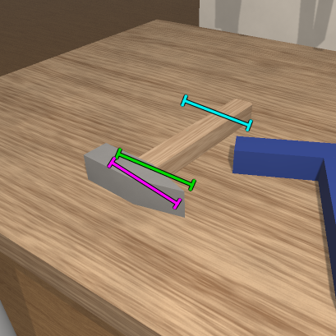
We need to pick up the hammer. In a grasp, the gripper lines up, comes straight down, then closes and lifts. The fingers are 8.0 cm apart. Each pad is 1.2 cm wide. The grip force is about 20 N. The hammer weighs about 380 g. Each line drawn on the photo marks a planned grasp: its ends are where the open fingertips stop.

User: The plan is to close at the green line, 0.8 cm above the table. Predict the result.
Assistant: It's held firmly, and lifts cleanly.
